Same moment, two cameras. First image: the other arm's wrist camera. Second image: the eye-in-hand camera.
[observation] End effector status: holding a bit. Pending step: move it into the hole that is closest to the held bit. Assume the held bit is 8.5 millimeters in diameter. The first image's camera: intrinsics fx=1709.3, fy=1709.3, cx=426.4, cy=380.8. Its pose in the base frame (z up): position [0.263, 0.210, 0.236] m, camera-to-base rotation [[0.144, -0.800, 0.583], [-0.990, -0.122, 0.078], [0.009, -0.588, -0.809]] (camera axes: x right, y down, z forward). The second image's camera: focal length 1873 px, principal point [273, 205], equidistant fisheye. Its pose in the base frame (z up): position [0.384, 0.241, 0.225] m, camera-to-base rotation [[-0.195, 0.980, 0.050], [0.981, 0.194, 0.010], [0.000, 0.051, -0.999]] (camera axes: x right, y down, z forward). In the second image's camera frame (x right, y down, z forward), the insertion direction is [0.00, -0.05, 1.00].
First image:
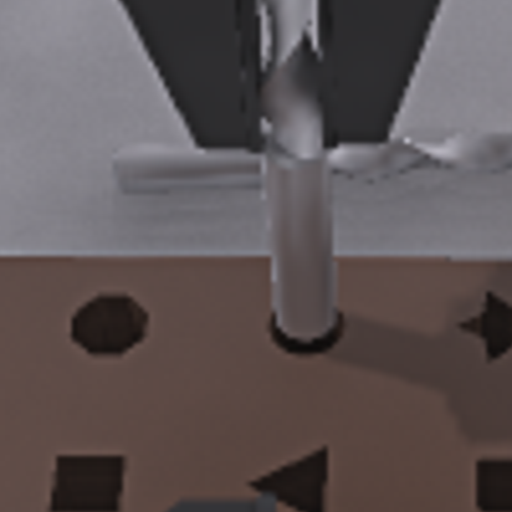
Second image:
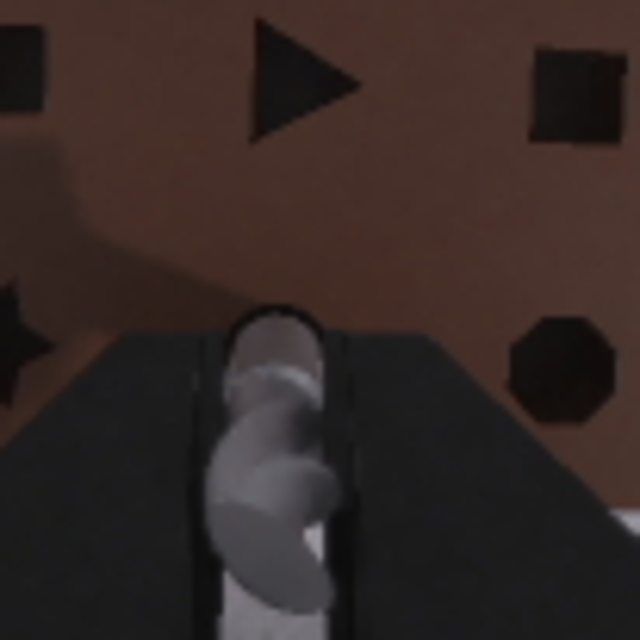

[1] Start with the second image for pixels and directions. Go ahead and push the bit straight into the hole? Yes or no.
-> Yes. It's lined up and straight, so guide it straight in.
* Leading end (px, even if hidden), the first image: [306, 319]
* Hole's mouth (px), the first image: [307, 325]
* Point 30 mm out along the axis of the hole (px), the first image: [295, 179]
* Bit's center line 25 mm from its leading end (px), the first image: [298, 198]
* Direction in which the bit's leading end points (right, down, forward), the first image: [-0.01, 0.59, 0.81]
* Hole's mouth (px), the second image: [276, 358]
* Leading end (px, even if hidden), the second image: [276, 358]
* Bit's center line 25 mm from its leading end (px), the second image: [275, 398]
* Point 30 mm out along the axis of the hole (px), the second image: [277, 408]
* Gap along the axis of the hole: 2 mm
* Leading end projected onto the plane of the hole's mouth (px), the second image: [276, 355]
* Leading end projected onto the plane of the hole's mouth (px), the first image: [307, 327]
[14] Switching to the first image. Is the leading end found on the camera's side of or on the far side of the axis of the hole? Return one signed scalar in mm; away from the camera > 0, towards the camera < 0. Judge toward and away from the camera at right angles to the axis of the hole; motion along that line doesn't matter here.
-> 0
